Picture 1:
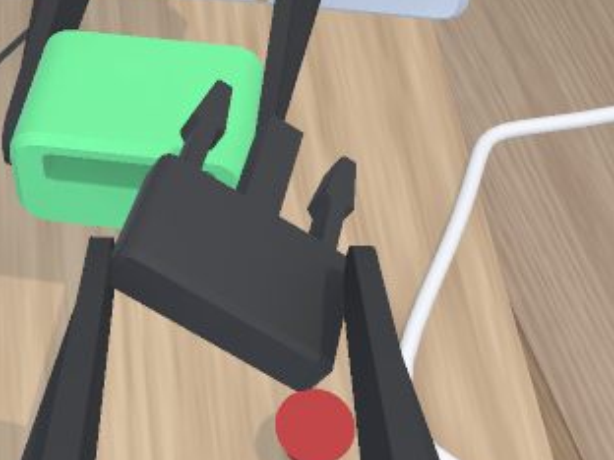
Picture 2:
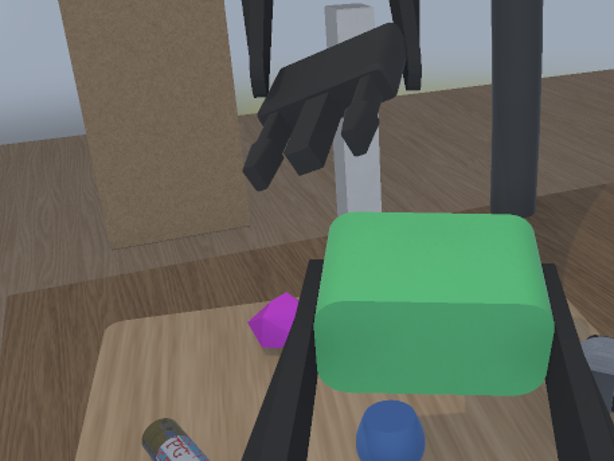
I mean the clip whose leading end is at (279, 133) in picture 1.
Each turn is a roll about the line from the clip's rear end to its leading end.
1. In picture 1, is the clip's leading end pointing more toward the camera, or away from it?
away
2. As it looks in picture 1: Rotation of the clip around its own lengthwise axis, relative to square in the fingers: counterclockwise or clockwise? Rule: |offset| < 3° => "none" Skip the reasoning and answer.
clockwise
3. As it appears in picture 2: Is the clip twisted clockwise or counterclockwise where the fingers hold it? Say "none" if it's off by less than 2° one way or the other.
counterclockwise
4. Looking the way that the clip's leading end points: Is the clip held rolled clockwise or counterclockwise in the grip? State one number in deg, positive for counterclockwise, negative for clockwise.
-27
